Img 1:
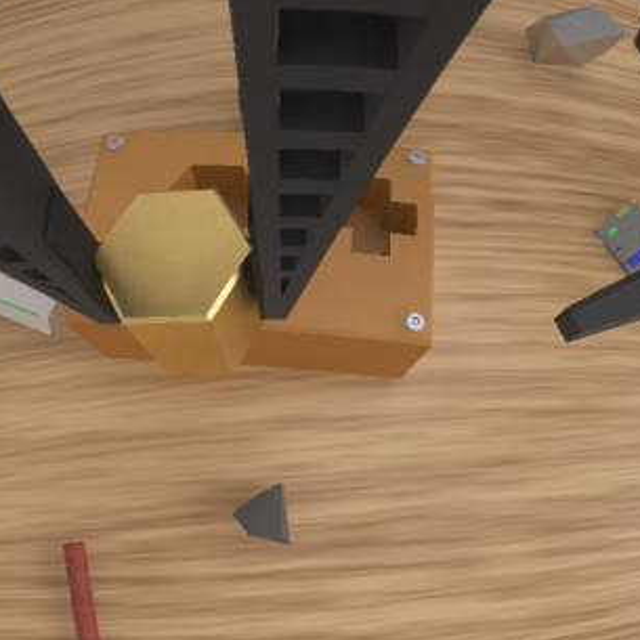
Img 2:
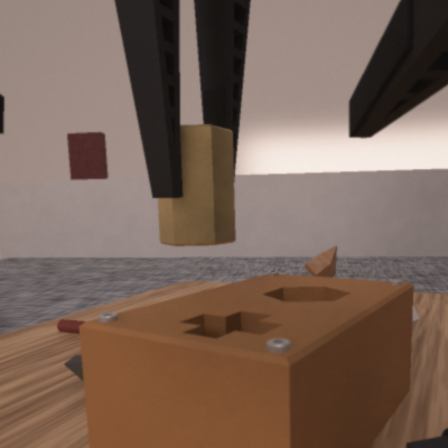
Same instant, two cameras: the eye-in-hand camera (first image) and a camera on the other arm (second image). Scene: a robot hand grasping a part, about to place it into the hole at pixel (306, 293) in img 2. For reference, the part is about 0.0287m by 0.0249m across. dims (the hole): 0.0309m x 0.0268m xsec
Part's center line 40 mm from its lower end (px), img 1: (171, 254)
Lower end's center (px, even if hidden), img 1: (203, 324)
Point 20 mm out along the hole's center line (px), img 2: (306, 235)
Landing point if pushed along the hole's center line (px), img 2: (199, 286)
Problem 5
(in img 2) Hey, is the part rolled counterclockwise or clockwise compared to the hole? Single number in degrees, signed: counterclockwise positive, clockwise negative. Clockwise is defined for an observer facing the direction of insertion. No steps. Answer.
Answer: 4
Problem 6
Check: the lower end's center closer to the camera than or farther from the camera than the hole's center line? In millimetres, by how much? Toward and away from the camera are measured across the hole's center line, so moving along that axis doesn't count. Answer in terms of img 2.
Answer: Farther, 19 mm
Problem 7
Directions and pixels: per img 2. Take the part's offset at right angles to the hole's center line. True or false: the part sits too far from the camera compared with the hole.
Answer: True
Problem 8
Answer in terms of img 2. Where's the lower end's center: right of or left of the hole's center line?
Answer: Left
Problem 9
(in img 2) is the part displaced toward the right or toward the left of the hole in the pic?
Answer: toward the left
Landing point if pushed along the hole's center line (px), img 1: (212, 344)
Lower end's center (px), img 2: (198, 243)
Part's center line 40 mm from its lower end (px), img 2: (193, 134)
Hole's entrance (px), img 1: (210, 202)
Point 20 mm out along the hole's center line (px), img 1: (201, 165)
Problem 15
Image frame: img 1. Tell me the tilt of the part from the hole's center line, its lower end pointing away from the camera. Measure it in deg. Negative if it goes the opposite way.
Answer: 0
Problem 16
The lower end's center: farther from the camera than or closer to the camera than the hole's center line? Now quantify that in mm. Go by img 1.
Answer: Closer, 42 mm
